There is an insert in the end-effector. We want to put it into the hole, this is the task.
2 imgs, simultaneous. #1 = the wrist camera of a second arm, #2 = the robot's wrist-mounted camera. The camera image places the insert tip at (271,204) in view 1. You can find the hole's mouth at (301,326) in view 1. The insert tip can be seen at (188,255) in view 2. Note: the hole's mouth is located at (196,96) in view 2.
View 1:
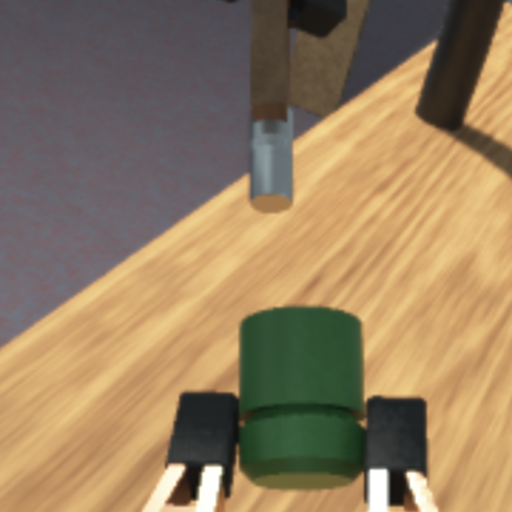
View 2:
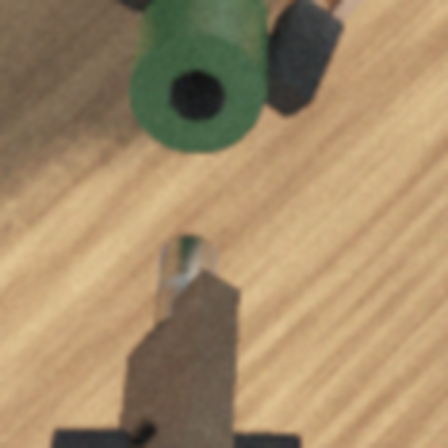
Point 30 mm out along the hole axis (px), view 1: (300,147)
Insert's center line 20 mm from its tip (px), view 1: (271,95)
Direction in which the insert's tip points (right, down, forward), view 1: [0.01, 0.97, -0.23]
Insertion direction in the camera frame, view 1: [0.01, 0.97, -0.23]
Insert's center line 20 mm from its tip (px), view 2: (179,359)
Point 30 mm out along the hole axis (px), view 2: (183,229)
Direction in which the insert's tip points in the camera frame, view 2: [0.07, -0.73, 0.68]
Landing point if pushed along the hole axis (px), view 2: (198,151)
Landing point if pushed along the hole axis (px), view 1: (271,341)

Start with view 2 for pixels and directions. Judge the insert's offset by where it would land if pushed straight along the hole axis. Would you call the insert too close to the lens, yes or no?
No

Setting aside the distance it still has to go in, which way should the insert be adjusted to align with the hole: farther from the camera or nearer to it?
Nearer
